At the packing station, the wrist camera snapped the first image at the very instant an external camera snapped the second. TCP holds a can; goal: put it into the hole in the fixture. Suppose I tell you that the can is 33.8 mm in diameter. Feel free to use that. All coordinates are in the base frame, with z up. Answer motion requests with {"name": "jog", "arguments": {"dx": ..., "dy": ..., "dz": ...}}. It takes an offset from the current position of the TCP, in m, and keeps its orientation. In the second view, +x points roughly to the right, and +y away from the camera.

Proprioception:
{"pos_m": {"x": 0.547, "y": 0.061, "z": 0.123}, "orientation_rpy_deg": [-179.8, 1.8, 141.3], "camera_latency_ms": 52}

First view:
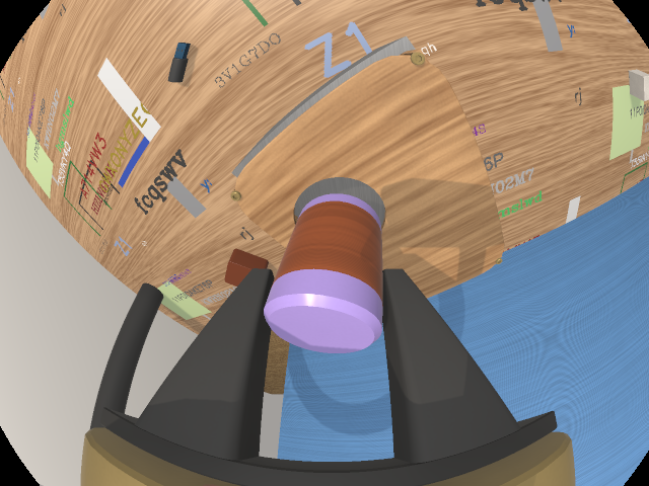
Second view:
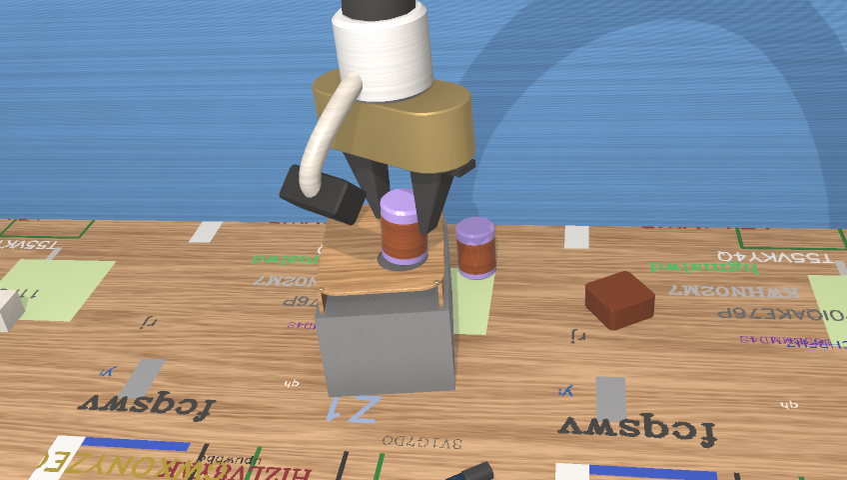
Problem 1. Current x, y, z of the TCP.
{"x": 0.547, "y": 0.061, "z": 0.123}
